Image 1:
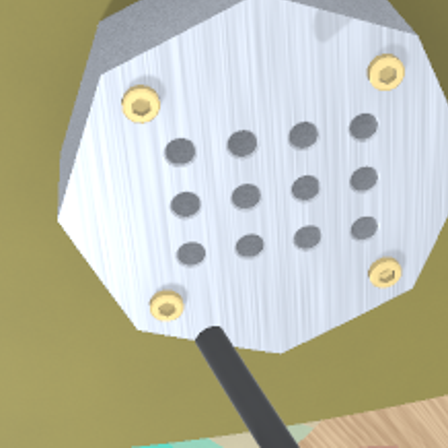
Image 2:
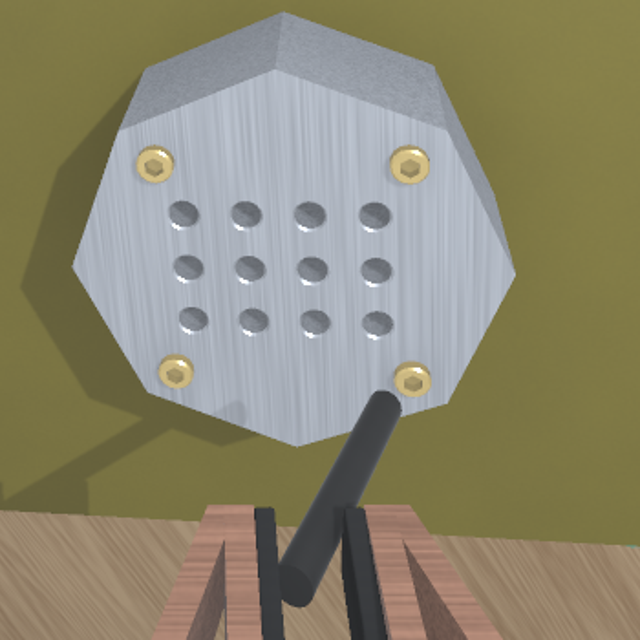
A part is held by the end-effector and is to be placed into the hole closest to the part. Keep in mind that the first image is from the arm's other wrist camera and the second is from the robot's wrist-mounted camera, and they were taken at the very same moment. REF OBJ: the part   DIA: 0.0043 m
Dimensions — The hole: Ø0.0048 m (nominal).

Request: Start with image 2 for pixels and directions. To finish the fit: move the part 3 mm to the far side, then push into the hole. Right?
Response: No. Tilt the part's back end 17° right and 13° to the far side, pivoting on its tip. Then make that move, and slide it straight in.
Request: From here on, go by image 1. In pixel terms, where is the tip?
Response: (209, 336)
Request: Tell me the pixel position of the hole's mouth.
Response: (186, 205)
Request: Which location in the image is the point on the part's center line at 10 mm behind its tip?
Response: (241, 388)
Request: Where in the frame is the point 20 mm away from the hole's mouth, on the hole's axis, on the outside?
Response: (199, 276)
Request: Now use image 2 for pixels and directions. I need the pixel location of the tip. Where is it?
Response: (385, 406)
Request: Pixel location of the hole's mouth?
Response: (376, 272)
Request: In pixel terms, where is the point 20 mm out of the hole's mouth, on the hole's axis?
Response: (381, 362)
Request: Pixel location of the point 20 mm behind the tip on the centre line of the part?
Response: (336, 501)
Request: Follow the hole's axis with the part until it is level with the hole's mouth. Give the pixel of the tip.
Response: (376, 258)
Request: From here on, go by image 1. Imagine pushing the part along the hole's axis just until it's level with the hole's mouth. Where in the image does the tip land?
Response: (187, 218)
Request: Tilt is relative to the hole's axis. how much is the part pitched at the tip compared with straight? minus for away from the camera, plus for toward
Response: +14°
